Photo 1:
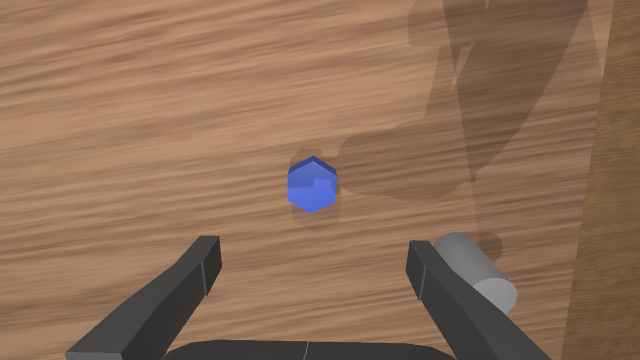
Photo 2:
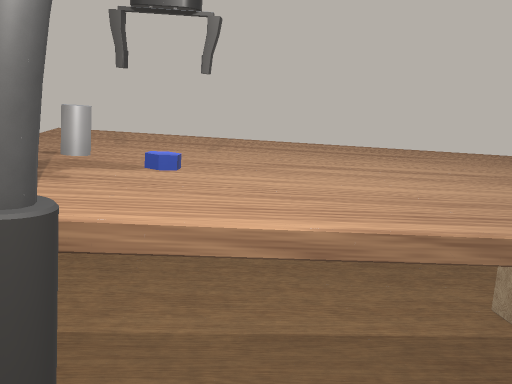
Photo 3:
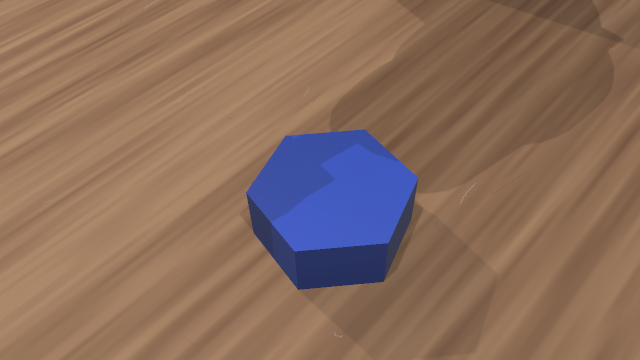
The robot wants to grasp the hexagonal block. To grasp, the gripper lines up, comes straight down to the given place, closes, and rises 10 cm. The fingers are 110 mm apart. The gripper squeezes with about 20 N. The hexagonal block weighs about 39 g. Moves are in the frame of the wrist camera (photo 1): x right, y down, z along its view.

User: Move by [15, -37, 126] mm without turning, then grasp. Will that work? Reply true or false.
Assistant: true
